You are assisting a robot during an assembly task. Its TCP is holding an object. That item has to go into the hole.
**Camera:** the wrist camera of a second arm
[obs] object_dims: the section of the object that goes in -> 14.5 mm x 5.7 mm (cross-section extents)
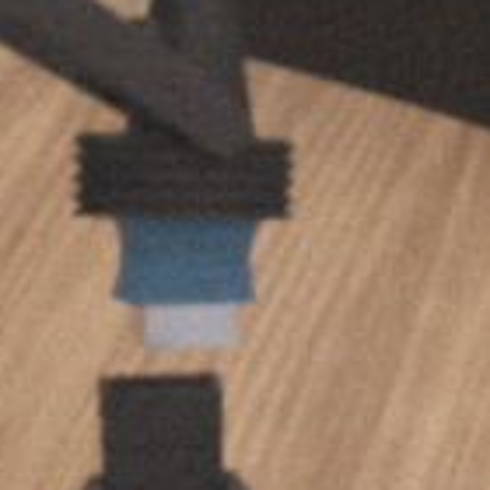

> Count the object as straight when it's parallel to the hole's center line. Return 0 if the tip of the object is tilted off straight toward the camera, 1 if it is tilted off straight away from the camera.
0

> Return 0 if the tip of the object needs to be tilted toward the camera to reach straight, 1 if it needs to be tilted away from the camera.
1

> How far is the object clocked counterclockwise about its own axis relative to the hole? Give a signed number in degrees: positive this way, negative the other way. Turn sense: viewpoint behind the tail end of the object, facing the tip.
+24

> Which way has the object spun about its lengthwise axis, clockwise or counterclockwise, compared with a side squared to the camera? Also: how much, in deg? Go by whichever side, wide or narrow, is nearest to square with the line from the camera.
counterclockwise, 28°

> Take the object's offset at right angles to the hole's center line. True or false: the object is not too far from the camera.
False

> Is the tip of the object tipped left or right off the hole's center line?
left

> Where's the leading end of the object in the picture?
(182, 343)

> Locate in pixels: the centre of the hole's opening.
(159, 382)

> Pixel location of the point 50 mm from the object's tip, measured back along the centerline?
(192, 5)

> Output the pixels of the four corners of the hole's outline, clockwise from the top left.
(107, 378), (210, 374), (213, 387), (107, 391)

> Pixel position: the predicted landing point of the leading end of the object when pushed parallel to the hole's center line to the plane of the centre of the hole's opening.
(182, 365)

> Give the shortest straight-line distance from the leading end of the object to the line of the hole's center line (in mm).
8.6 mm
